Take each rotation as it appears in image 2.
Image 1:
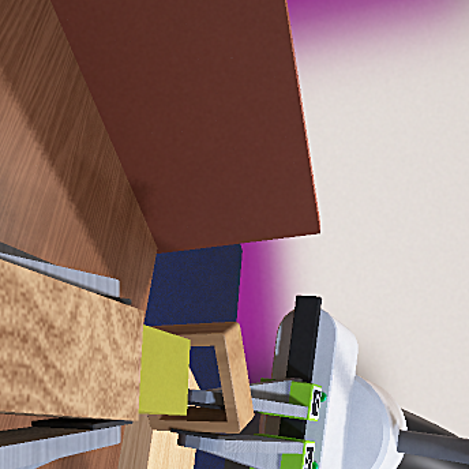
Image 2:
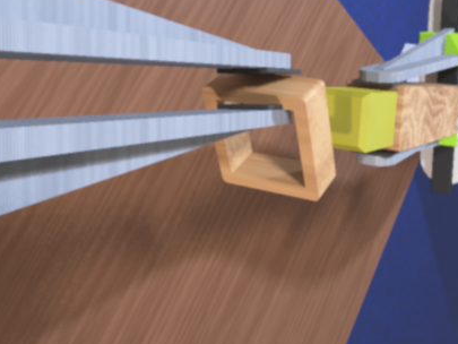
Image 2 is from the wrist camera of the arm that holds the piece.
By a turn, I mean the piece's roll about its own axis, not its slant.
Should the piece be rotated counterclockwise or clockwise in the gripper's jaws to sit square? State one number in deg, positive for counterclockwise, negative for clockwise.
7
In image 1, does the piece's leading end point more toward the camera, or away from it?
toward
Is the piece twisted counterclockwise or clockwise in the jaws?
clockwise
